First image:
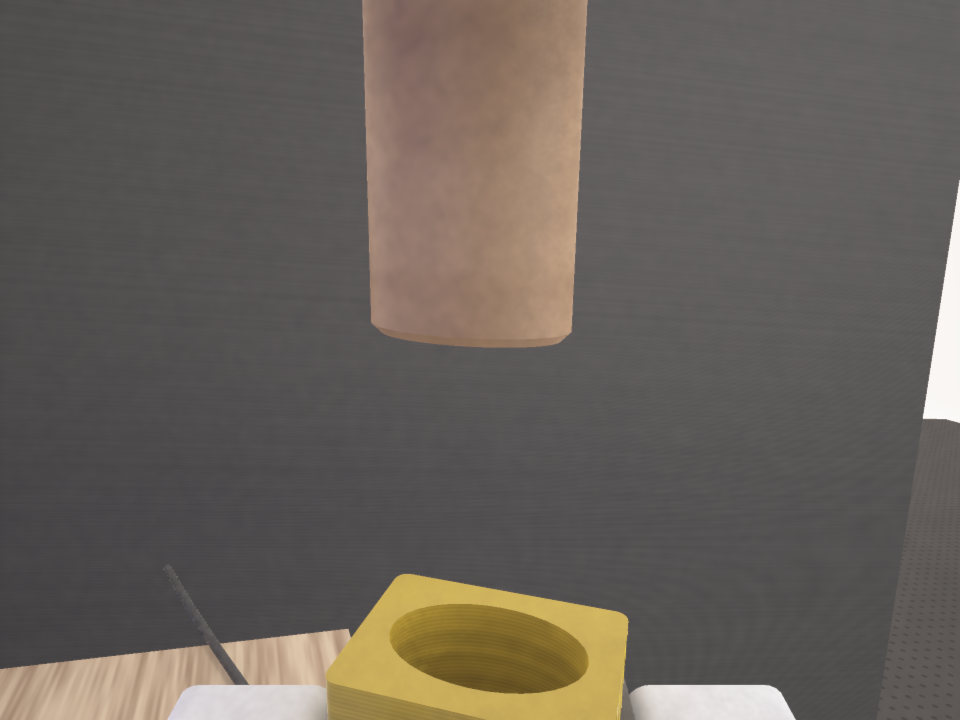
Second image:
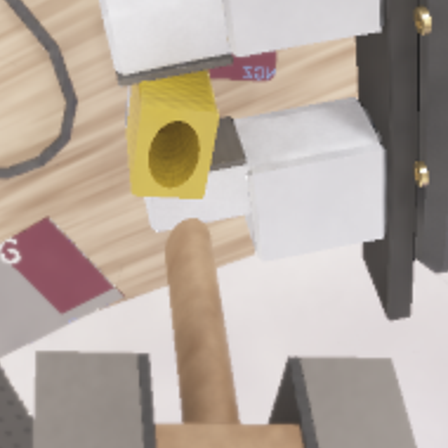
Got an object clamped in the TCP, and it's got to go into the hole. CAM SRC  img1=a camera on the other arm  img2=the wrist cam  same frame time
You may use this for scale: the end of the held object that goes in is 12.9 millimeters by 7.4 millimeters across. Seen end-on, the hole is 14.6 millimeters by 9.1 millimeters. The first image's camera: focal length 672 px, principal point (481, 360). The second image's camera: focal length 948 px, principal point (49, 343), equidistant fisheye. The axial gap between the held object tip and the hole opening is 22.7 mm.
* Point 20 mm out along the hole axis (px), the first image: (492, 376)
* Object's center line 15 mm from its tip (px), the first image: (471, 81)
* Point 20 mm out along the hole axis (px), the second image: (184, 228)

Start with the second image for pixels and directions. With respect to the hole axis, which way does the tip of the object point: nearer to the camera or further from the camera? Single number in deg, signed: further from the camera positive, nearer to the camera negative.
0
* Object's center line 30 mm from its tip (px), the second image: (206, 392)
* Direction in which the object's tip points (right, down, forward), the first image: [-0.01, 0.97, 0.25]

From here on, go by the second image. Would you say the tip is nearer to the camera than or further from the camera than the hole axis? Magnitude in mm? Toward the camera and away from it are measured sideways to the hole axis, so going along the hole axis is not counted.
Further, 2 mm
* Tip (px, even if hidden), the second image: (187, 246)
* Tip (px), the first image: (468, 335)
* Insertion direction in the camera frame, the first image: [-0.02, 0.97, 0.25]
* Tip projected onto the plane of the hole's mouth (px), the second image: (175, 162)
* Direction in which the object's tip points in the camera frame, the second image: [0.01, -0.73, 0.68]
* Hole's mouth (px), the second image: (174, 155)

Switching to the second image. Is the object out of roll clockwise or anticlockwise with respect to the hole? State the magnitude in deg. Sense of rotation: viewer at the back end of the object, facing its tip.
Anticlockwise, 1°

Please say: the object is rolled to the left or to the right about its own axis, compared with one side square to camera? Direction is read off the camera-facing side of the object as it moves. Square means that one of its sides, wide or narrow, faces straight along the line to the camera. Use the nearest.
Right
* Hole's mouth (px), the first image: (486, 644)
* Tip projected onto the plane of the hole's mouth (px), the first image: (464, 644)

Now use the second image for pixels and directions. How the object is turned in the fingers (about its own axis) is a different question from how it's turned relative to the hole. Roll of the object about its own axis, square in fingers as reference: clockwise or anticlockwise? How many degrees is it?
0°

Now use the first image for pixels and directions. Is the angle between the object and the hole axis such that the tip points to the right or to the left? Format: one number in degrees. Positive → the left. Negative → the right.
0
